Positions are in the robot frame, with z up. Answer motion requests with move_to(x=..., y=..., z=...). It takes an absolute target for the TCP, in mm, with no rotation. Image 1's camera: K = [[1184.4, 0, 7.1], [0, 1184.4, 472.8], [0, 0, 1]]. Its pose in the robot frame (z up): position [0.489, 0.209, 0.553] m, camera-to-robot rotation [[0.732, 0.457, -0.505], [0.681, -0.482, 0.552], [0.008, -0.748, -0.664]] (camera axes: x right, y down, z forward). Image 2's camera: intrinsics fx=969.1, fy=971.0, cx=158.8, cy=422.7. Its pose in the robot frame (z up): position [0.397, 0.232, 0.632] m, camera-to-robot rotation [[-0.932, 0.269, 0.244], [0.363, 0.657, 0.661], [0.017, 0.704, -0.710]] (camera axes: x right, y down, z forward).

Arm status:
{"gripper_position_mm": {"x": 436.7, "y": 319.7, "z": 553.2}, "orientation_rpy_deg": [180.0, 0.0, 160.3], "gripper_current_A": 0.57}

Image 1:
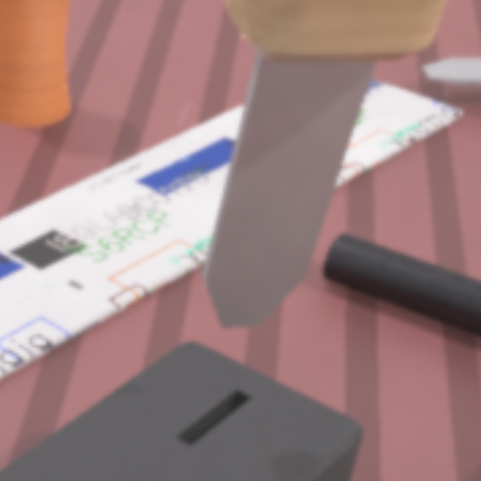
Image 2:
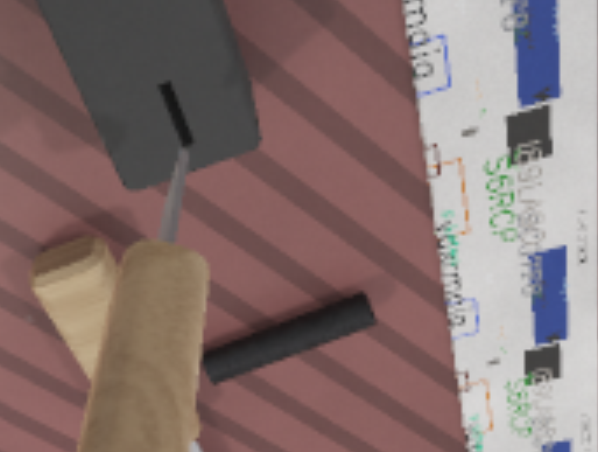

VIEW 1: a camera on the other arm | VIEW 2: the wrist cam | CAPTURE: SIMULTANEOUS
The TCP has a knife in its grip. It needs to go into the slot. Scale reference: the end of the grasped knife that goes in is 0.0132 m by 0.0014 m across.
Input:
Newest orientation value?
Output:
[180.0, 0.0, 160.3]

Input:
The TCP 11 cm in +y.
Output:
move_to(x=436.7, y=429.7, z=553.2)

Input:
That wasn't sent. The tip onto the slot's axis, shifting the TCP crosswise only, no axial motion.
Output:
move_to(x=436.2, y=318.0, z=553.2)
